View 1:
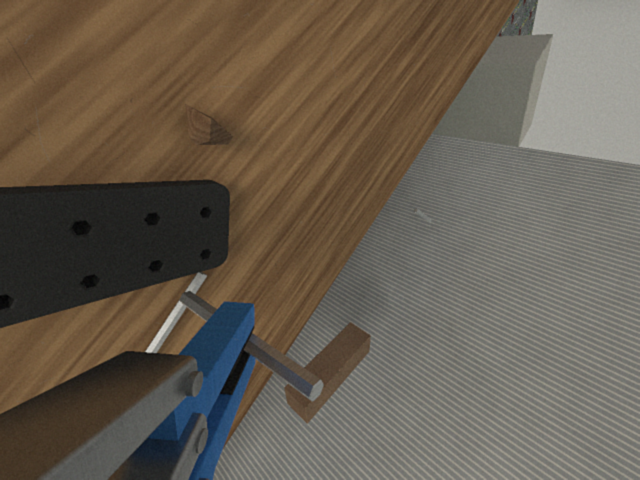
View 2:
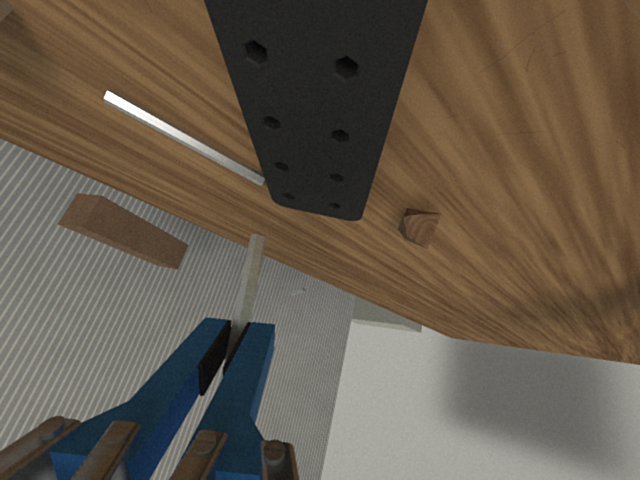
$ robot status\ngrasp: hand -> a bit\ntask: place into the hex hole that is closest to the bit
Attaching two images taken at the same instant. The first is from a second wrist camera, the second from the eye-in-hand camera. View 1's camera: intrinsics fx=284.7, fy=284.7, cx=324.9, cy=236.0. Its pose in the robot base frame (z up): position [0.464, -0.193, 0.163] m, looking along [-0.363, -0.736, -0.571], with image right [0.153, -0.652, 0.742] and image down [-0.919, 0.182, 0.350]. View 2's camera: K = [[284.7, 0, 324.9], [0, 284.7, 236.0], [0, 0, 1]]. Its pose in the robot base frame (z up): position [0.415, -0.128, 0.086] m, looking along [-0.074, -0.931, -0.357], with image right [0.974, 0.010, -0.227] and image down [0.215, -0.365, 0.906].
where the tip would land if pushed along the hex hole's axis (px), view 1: (155, 265)
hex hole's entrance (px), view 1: (156, 266)
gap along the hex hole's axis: 36.6 mm

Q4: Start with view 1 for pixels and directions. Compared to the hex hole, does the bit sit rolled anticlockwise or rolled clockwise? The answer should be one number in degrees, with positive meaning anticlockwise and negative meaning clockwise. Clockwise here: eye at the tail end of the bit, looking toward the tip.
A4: 0
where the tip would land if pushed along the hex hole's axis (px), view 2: (282, 167)
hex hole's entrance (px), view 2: (281, 167)
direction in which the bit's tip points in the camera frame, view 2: [0.11, -0.94, 0.33]
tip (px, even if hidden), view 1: (186, 297)
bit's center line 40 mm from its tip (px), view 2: (239, 331)

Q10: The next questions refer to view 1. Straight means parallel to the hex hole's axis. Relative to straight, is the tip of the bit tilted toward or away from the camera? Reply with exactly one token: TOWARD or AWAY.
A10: AWAY

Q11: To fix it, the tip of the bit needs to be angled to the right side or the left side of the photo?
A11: It needs to be angled to the right side.

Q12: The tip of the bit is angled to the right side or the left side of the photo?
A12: It is angled to the left side.
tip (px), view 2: (259, 235)
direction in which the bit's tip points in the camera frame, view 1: [-0.78, -0.23, 0.58]
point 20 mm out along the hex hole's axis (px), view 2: (269, 203)
